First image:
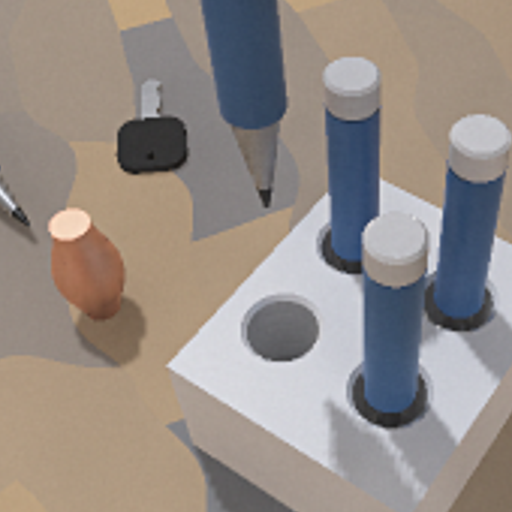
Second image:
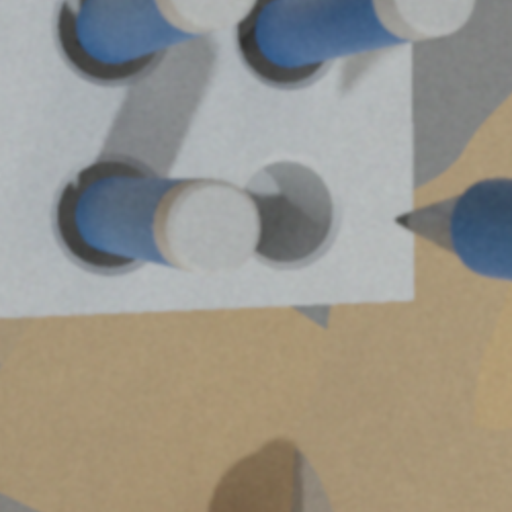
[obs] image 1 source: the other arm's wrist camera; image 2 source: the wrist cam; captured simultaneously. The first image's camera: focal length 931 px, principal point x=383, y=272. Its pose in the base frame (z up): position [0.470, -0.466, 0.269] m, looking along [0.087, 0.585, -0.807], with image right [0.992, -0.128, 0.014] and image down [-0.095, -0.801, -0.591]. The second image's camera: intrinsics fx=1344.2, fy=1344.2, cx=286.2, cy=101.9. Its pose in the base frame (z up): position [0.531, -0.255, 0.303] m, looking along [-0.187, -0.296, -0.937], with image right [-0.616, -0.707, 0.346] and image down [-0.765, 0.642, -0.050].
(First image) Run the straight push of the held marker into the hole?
Yes. It's lined up and straight, so guide it straight in.
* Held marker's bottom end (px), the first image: x=266, y=205
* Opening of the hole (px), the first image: x=282, y=327
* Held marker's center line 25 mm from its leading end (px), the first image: x=256, y=130
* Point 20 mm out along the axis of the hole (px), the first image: x=276, y=286
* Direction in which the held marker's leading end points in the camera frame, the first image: [-0.01, 0.59, 0.81]
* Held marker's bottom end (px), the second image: x=398, y=220
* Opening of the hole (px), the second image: x=288, y=211
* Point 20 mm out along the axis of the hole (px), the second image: x=325, y=214
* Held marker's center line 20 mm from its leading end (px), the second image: x=454, y=224
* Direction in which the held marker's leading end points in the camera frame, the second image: [-0.34, 0.05, 0.94]
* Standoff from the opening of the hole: 53 mm
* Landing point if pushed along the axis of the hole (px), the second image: x=287, y=211
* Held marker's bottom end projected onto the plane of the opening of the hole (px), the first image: x=283, y=327
